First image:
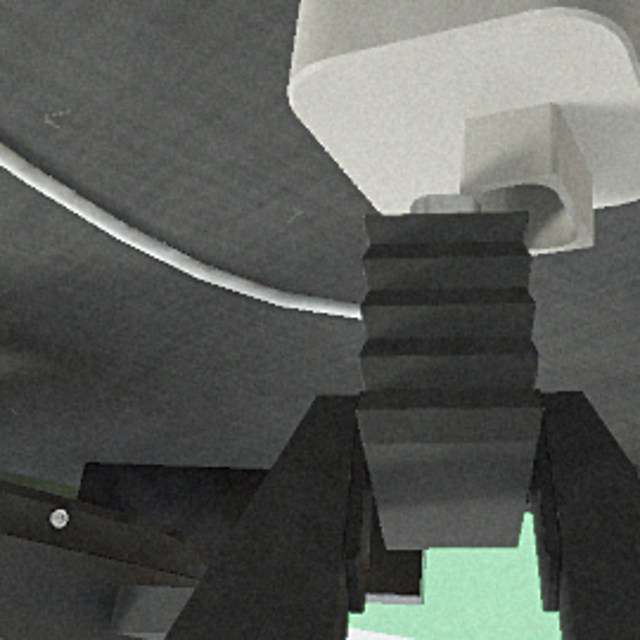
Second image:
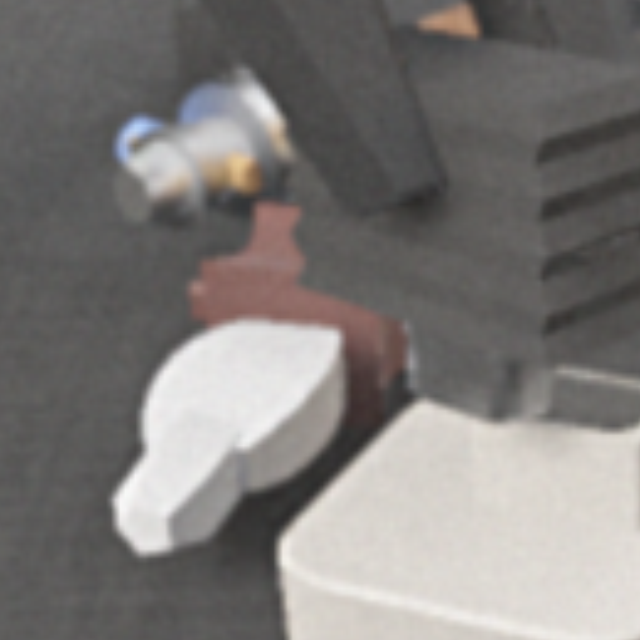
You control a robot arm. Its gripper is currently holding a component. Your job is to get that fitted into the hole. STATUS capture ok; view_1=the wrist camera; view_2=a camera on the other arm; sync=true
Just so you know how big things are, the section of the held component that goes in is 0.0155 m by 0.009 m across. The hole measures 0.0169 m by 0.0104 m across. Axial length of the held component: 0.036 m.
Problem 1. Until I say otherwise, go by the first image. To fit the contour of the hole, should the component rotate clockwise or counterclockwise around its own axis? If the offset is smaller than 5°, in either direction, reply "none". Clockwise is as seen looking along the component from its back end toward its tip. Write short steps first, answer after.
Across its tip, its midline runs from (412, 228) to (479, 227)
Matched to the hole, that would run from (414, 234) to (477, 220)
So it's rolled about 20° clockwise
Answer: counterclockwise
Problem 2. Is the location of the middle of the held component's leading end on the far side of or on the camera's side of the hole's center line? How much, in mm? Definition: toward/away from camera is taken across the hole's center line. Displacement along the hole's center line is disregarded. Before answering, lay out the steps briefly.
The first image: tip at (445, 227), hole at (529, 219)
The second image: tip at (482, 398), hole at (577, 401)
Let g be the gap along the axis, d the offset away from the first image's camera, and s the offset to the right in the first image
s ≈ -10.7 mm
In the first image it looks 1.1 mm out along the axis: 0.87 g + 0.5 d + 0.02 s = 1.1
In the second image it looks 0.5 mm out along the axis: 0.88 g - 0.33 d + 0.35 s = 0.5
Solving: g = 3.5 mm, d = -3.5 mm
Answer: camera's side, 3.5 mm
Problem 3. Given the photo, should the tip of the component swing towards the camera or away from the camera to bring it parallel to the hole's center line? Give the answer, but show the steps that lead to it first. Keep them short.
Tip at (445, 227)
30 mm back along its center line: (450, 453)
If it were straight, that would be at (434, 459)
The difference has a component of 5.9 px towards the camera
At about 2.61 px/mm, that's 5.9 / 2.61 = 2.3 mm
Its back end leans asin(2.3 / 30) = 4° that way, so its tip points away from the camera
Answer: towards
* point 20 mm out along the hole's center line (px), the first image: (528, 362)
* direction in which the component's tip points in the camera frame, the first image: [0.00, -0.85, 0.53]
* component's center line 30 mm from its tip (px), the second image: (467, 117)
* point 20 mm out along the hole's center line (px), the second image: (573, 228)
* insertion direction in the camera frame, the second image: [0.02, 0.88, 0.48]
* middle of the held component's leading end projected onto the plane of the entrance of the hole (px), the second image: (483, 428)
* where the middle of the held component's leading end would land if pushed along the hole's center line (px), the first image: (446, 204)
